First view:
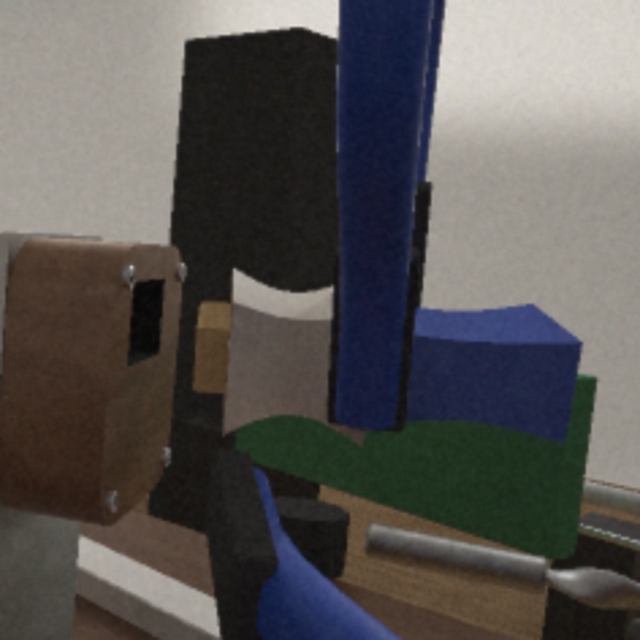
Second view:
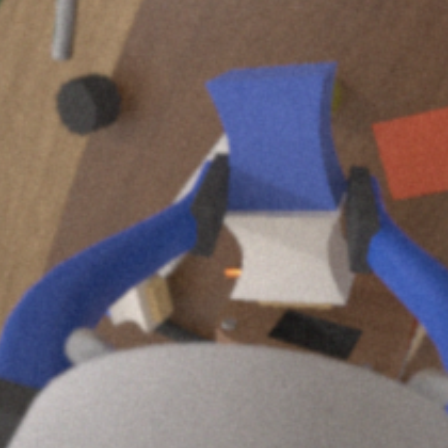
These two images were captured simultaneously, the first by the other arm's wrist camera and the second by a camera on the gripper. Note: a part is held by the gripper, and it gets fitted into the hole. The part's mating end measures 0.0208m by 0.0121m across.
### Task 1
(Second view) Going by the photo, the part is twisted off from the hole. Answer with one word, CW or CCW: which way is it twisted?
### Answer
CCW
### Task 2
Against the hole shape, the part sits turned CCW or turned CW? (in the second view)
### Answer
CCW
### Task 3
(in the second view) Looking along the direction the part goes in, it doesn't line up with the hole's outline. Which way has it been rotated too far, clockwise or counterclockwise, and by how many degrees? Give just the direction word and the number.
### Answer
counterclockwise 9
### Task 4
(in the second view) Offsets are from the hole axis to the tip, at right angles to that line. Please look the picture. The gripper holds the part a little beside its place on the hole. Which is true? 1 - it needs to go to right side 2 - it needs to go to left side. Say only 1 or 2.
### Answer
1
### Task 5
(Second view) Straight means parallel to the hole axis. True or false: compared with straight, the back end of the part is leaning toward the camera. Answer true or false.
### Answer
false
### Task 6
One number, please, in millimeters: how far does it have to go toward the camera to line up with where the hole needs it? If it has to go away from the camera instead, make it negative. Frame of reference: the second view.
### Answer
+6.4 mm
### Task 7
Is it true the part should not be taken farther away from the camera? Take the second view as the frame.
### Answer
Yes
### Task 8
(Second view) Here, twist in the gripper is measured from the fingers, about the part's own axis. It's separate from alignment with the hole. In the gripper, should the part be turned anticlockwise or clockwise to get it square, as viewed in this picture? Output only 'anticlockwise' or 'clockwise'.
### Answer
anticlockwise
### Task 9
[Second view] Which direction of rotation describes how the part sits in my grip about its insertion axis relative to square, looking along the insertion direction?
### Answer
Clockwise
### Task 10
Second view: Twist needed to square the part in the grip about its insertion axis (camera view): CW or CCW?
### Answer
CCW
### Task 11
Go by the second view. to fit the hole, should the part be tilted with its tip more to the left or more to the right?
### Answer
left
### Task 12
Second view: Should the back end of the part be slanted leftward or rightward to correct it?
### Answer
It should be slanted rightward.
